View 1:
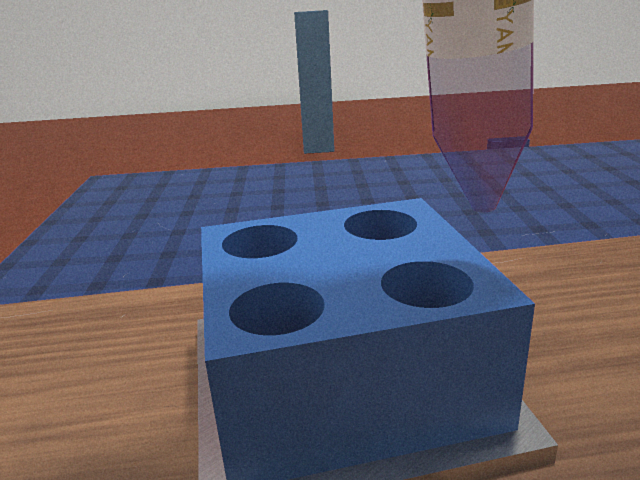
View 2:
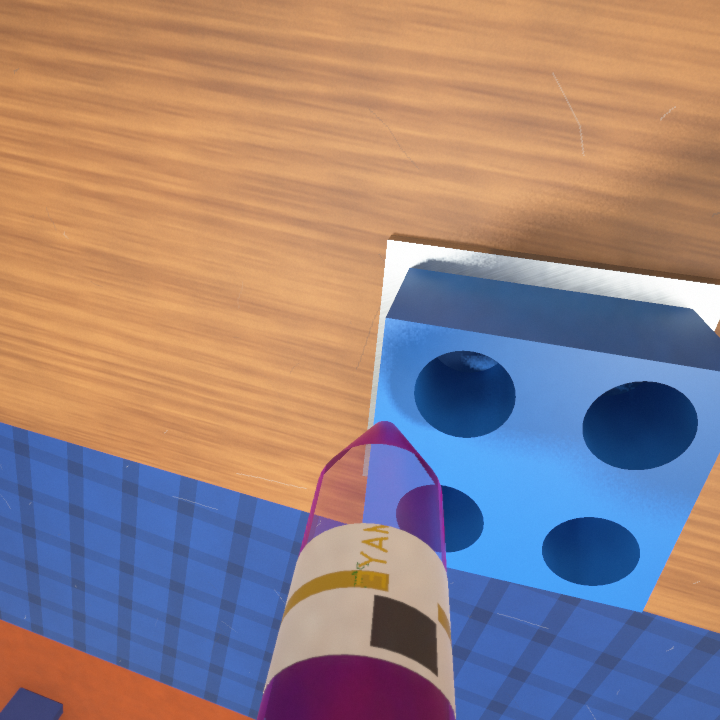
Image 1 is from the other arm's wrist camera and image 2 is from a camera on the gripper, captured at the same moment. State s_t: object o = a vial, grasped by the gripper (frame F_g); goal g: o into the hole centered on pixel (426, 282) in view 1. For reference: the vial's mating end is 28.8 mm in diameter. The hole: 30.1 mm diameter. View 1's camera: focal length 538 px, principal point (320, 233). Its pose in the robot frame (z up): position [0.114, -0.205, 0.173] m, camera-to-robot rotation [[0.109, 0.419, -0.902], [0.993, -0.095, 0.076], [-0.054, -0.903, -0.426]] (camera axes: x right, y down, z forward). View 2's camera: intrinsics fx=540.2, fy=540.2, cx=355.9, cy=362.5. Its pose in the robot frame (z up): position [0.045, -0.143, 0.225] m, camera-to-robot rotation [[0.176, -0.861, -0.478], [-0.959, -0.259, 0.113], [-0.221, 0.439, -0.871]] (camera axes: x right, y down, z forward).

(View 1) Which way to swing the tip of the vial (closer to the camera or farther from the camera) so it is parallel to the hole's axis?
Closer
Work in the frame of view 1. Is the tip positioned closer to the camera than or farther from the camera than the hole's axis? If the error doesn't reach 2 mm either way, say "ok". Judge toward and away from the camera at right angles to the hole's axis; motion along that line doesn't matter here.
Farther
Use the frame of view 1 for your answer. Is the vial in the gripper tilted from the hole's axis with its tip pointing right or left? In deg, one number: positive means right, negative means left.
6
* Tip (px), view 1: (484, 207)
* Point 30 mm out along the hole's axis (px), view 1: (429, 198)
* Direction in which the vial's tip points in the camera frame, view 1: [0.17, 0.88, 0.45]
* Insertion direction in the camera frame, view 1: [0.05, 0.90, 0.43]
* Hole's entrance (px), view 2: (463, 396)
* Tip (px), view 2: (385, 431)
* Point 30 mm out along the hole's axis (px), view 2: (458, 454)
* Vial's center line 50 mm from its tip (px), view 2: (370, 580)
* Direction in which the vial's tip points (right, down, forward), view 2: [0.10, -0.45, 0.89]
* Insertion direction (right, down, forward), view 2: [0.22, -0.44, 0.87]
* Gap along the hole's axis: 23.3 mm
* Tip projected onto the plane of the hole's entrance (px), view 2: (398, 390)
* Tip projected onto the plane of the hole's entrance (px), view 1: (479, 270)
